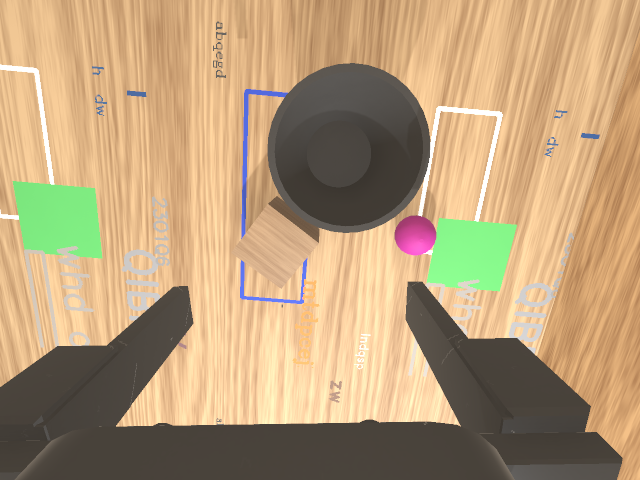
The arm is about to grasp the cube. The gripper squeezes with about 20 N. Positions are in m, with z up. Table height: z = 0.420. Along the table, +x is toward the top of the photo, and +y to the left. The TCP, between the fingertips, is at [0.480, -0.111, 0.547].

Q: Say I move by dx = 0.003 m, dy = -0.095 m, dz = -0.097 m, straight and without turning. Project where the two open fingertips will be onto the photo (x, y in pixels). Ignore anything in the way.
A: [385, 235] and [507, 232]

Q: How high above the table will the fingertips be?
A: 0.031 m

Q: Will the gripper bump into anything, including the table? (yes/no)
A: no

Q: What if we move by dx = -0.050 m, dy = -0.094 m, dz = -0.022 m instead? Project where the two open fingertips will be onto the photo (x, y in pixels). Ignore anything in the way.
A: [406, 375] and [574, 372]

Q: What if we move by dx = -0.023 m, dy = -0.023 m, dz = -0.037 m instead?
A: [267, 311] and [427, 308]

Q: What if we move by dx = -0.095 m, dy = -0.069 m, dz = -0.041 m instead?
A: [351, 417] and [491, 414]

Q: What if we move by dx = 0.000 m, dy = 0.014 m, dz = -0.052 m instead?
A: [204, 261] and [356, 258]

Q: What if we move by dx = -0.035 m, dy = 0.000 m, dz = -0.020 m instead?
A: [215, 351] and [388, 348]

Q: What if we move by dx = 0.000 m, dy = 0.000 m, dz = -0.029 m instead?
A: [215, 277] and [390, 273]

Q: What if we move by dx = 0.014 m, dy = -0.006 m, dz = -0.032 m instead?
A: [228, 247] and [403, 243]
